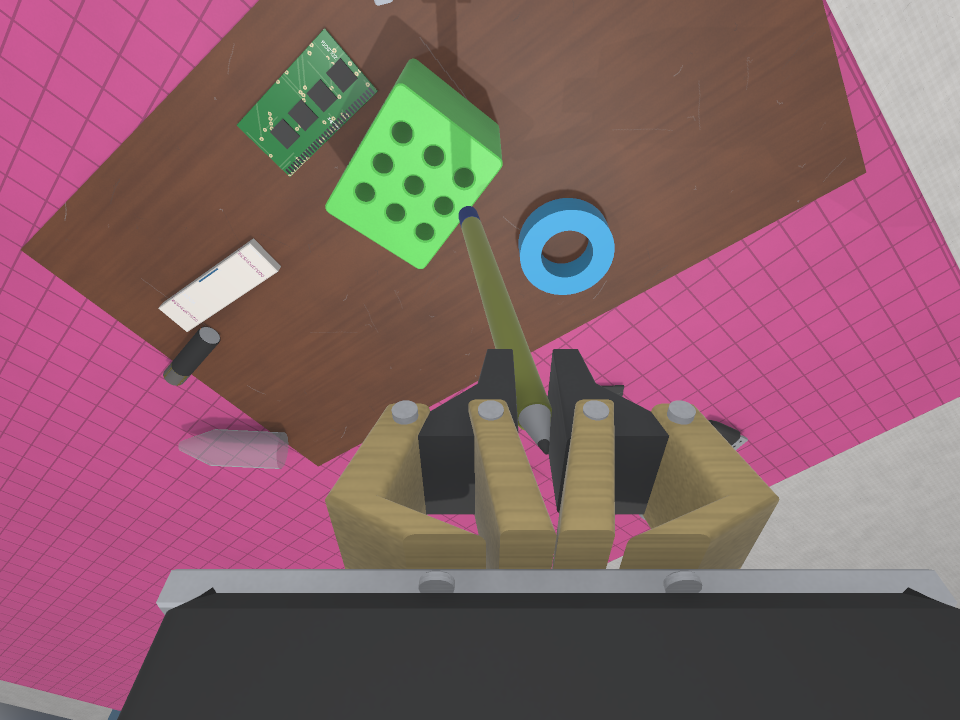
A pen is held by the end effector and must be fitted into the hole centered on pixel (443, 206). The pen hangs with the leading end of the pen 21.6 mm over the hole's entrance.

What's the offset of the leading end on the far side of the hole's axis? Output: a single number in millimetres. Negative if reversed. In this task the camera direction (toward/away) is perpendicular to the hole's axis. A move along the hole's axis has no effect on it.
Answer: -6.8

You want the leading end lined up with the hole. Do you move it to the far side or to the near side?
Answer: Far side

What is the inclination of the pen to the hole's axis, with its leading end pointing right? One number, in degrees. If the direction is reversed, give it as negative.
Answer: -7

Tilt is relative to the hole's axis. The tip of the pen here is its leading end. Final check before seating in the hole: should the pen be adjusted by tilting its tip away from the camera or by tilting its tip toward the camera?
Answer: It should be adjusted by tilting its tip 6° toward the camera.

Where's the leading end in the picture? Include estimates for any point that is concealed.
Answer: (467, 214)

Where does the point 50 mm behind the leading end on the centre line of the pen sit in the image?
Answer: (483, 263)

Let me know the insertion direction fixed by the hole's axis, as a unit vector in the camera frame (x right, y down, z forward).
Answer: [0.00, -0.63, 0.78]

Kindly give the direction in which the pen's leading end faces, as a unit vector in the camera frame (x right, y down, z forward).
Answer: [-0.13, -0.56, 0.82]

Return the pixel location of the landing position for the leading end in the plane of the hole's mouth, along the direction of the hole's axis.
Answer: (468, 194)

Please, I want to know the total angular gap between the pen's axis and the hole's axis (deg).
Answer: 9°
